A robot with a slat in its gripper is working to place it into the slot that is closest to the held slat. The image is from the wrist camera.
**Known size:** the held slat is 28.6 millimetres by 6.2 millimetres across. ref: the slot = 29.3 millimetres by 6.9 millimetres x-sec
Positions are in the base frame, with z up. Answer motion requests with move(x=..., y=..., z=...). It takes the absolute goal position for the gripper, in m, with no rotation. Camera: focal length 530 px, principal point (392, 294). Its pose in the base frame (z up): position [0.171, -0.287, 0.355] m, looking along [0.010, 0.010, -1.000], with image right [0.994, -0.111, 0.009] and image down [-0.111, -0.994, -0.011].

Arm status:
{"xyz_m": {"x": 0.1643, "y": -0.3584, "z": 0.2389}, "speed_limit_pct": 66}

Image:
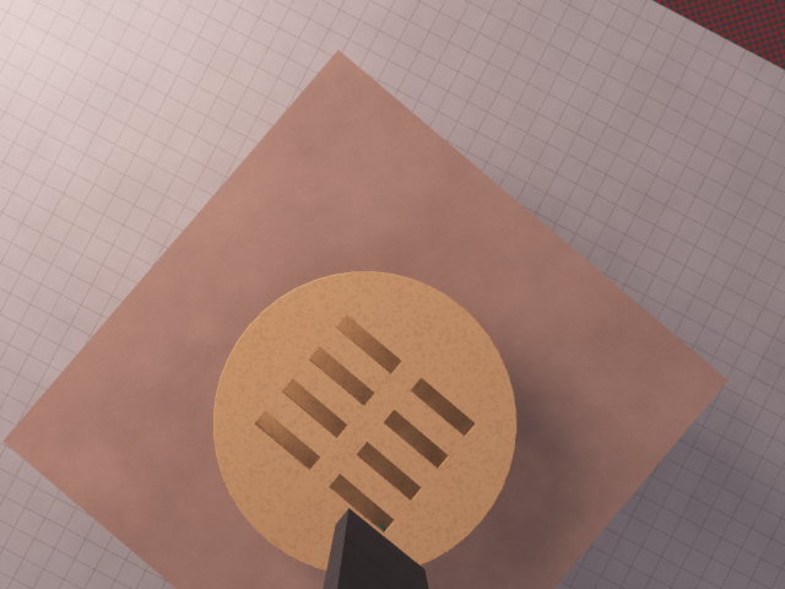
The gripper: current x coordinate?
0.1643
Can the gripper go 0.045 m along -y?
move(x=0.1643, y=-0.4034, z=0.2389)
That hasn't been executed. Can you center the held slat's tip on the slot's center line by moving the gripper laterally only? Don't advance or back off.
move(x=0.1674, y=-0.3559, z=0.2389)
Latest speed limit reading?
66%
